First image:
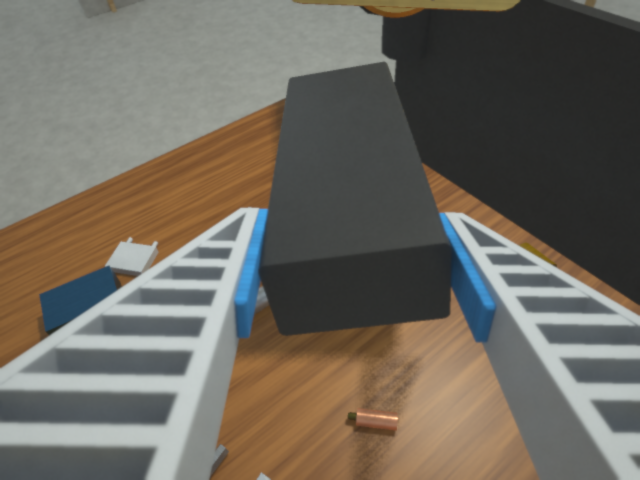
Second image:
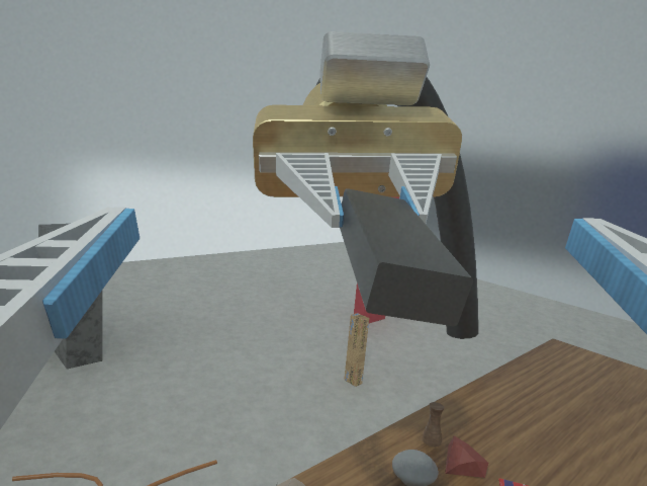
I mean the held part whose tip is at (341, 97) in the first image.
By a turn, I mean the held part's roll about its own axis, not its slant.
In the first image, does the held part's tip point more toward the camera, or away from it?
Away
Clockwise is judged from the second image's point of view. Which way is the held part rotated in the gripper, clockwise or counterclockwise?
Clockwise
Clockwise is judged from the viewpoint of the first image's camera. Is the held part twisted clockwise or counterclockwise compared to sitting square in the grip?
Counterclockwise
